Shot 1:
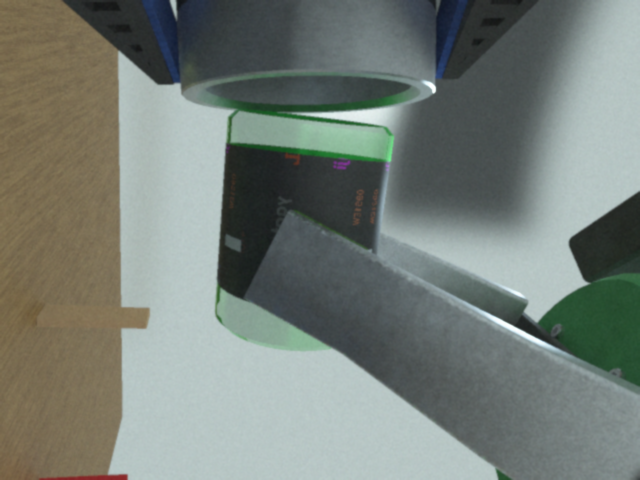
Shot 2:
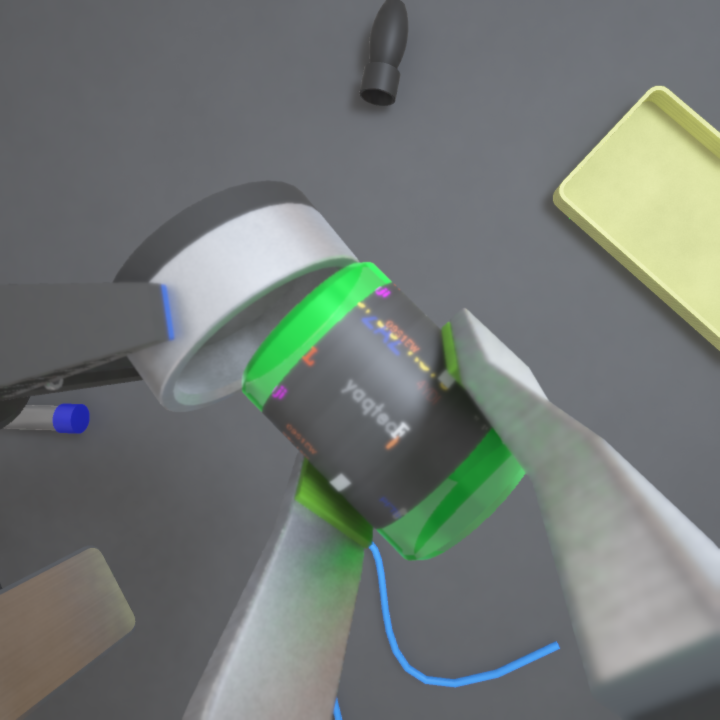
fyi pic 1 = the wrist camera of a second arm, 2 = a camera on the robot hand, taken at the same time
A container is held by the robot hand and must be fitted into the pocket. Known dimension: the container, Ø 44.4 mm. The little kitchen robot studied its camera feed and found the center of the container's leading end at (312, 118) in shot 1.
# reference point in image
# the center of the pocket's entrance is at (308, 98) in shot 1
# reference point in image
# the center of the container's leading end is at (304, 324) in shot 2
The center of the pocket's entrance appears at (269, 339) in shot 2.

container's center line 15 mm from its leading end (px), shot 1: (306, 174)
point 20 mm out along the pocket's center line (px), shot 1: (310, 180)
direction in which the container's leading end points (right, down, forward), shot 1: [0.11, -0.97, -0.21]
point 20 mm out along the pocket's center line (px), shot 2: (316, 401)
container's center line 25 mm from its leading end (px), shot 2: (376, 396)
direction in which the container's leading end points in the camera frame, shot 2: [-0.71, -0.70, 0.07]
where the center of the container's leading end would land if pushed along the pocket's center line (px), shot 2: (295, 312)
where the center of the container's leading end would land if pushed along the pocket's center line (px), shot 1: (311, 104)
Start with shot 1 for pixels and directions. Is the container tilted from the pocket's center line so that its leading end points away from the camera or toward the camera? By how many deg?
toward, 5°
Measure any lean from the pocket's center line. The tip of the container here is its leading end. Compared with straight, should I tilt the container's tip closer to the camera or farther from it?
Farther from the camera.
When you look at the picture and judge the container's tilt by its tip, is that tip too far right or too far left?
The tip is too far right.
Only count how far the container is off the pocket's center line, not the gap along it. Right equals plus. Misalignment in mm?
0.7 mm
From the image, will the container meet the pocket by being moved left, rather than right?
Yes
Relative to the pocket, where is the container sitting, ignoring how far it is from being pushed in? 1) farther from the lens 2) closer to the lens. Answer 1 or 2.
1
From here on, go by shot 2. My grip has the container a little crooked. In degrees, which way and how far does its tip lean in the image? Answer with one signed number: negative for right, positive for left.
7°
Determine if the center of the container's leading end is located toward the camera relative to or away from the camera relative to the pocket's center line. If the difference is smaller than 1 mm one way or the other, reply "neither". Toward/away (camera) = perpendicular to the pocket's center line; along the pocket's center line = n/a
toward
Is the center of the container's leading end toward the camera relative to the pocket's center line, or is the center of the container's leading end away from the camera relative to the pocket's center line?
toward
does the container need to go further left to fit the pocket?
yes
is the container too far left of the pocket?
no
